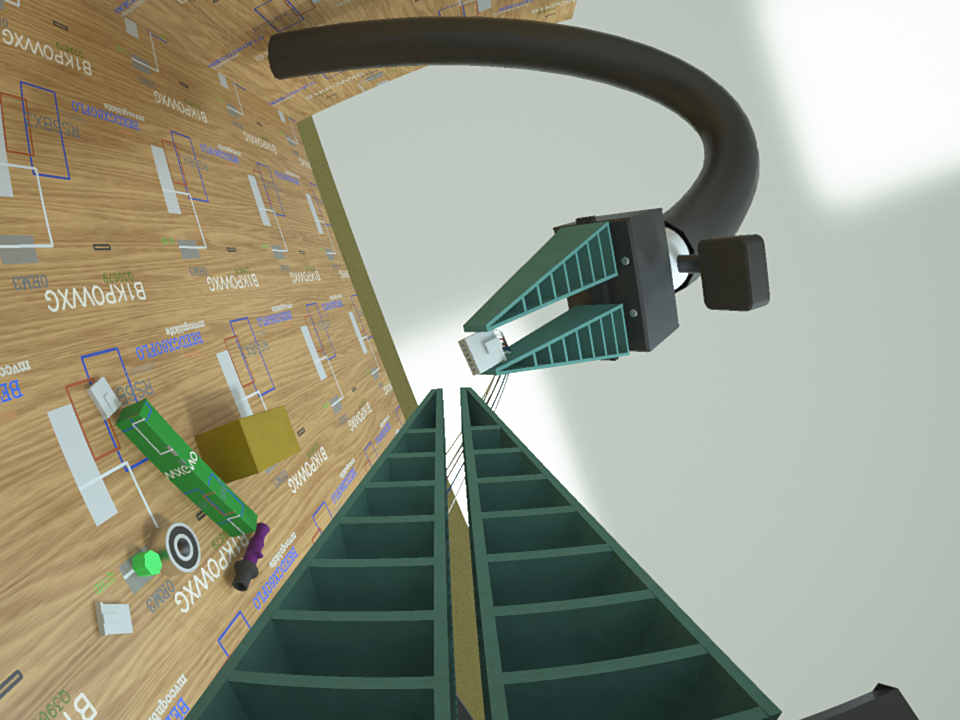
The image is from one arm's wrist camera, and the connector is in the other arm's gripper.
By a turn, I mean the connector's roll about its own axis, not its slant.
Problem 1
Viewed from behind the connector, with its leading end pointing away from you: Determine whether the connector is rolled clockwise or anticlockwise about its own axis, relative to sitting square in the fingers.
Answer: clockwise

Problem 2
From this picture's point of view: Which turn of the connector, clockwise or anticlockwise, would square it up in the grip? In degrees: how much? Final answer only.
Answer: 16° clockwise

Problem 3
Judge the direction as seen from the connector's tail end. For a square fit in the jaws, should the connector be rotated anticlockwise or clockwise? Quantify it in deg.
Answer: 16° anticlockwise

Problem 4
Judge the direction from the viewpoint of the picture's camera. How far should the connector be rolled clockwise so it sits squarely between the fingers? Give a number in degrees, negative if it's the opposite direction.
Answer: +16
